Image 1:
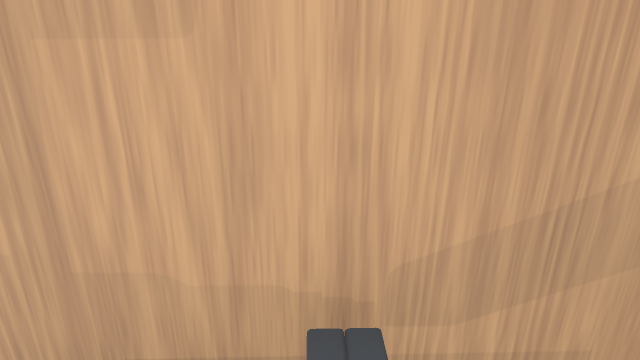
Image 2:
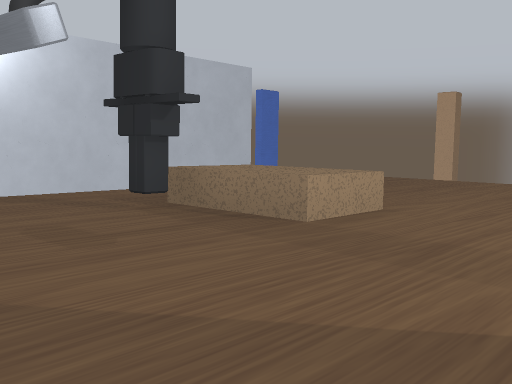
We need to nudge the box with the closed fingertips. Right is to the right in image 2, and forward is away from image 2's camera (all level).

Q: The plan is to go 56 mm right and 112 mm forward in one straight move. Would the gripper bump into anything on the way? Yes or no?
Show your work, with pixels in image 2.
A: Path of the gripper's tip: [148, 192] to [225, 183]
Height above the table: 13 mm to 13 mm
After 27 mm, a finger hits the box at [180, 167].
Answer: Yes
